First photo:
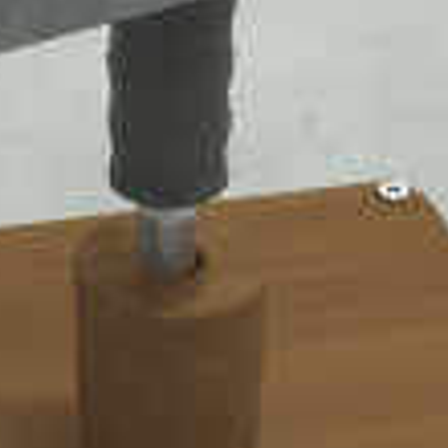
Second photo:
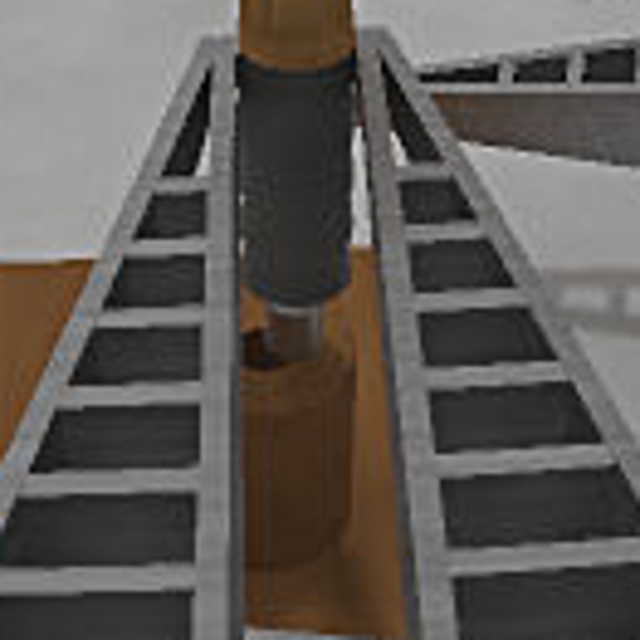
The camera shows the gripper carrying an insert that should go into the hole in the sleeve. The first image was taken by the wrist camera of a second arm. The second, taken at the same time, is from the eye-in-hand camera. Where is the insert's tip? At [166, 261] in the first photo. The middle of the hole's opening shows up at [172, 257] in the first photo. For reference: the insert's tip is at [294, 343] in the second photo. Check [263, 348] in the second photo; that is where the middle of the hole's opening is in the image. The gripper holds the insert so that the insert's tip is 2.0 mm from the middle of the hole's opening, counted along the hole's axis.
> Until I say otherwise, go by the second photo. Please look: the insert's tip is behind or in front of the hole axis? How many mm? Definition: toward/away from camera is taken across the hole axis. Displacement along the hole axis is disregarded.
In front, 1.3 mm
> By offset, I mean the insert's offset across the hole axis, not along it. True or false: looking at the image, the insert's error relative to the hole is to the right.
True
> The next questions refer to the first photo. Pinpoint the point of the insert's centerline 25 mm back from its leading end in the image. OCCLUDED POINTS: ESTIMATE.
[171, 42]
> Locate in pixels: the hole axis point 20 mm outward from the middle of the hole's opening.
[176, 90]
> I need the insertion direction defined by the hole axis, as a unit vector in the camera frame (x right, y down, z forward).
[-0.02, 0.79, 0.61]
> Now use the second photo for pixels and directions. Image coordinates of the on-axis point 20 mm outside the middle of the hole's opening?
[262, 206]
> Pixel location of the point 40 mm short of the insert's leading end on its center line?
[296, 34]
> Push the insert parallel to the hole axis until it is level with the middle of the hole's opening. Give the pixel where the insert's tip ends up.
[294, 356]
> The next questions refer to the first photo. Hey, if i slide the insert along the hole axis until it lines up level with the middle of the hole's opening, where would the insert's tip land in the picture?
[166, 277]
